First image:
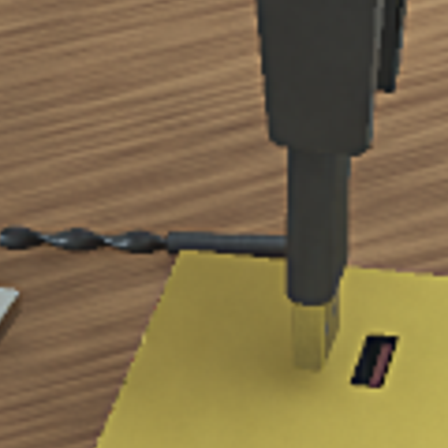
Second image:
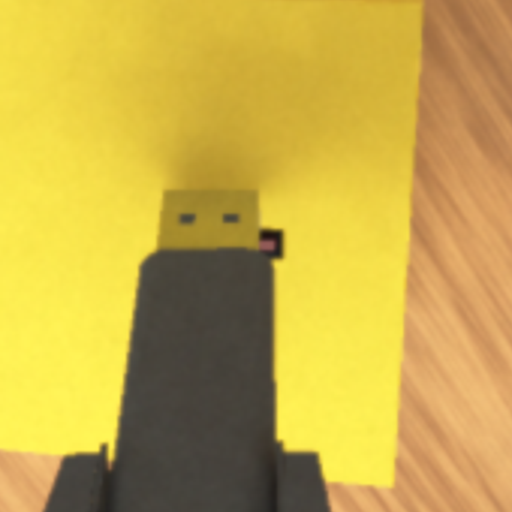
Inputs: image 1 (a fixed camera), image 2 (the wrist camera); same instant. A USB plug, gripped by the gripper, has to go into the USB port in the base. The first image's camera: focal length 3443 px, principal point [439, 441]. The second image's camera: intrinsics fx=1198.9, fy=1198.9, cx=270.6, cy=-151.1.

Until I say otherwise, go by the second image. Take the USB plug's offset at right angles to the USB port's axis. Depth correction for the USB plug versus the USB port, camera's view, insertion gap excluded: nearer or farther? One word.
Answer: farther
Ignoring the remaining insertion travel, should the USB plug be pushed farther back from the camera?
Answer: Yes.
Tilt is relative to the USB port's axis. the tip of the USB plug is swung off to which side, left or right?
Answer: left
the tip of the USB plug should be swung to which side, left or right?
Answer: right
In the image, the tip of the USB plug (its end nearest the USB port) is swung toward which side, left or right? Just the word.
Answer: left
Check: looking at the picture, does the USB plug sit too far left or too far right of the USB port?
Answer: Too far left
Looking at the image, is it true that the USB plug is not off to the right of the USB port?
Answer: Yes
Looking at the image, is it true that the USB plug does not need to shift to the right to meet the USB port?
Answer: No
